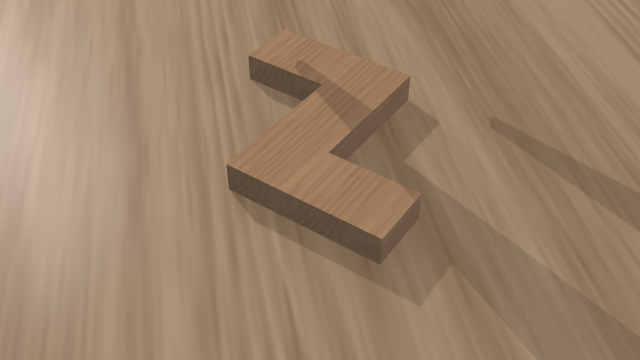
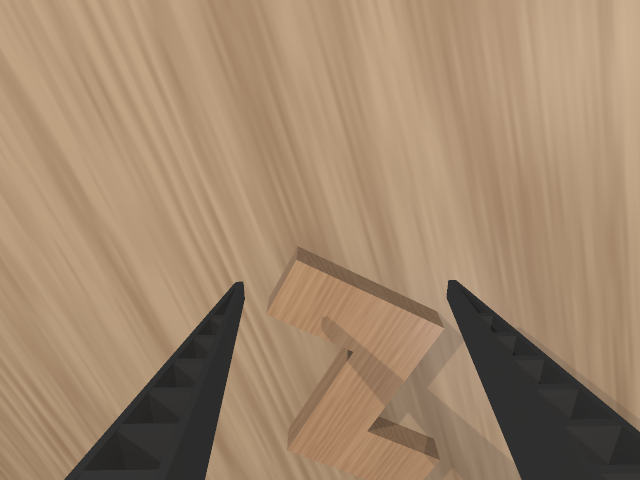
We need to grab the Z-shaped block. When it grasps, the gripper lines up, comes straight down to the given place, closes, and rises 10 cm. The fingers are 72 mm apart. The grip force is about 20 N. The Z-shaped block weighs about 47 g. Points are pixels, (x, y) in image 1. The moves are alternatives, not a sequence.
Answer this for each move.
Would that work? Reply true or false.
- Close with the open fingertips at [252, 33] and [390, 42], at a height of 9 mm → false
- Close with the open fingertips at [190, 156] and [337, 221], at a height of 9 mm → false
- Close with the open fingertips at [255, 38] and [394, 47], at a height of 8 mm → false
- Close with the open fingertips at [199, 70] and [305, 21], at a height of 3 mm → false
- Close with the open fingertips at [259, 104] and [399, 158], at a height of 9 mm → true
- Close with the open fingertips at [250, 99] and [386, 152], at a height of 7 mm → true
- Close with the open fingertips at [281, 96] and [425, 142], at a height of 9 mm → true
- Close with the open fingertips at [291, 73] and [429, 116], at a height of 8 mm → false
